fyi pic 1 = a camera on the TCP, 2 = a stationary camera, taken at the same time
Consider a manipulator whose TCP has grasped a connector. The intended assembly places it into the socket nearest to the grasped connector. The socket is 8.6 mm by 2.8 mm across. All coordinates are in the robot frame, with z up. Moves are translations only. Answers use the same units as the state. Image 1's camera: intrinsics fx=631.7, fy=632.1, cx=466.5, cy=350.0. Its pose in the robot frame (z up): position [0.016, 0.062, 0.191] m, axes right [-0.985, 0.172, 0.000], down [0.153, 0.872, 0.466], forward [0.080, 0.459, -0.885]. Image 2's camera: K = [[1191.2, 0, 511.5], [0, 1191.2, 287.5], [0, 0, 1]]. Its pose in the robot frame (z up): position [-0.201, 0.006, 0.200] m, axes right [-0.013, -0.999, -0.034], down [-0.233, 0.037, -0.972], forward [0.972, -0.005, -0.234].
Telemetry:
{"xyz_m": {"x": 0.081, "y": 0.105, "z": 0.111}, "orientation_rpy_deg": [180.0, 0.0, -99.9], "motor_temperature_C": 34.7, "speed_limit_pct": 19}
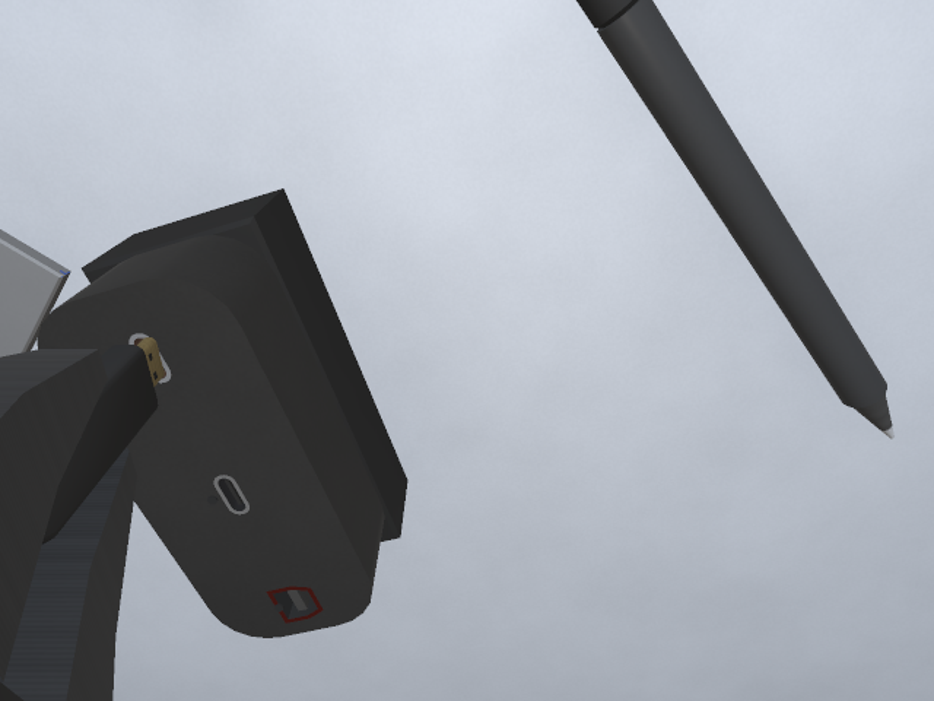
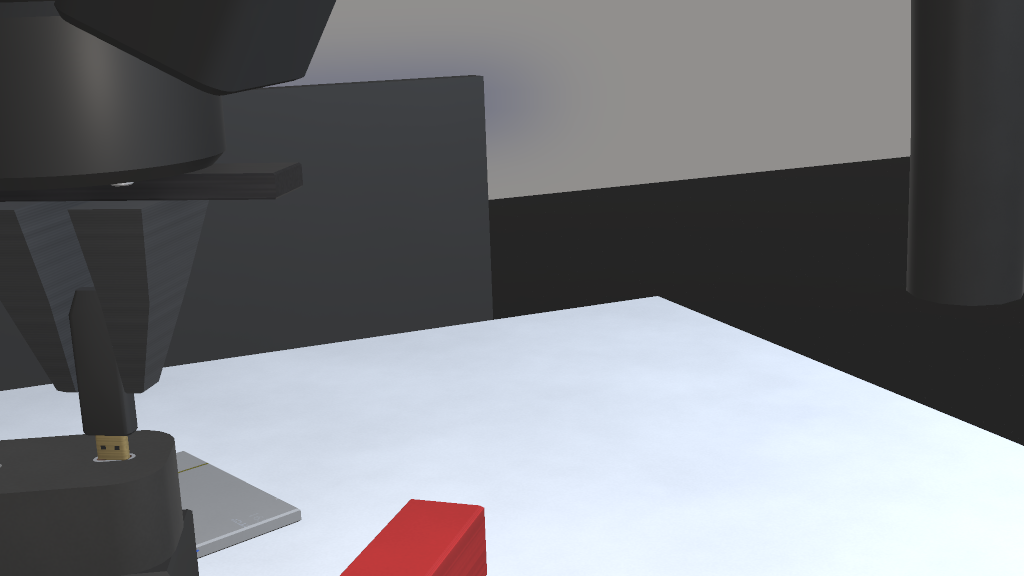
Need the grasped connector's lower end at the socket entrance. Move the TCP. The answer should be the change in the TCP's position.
{"x": 0.001, "y": 0.000, "z": 0.000}
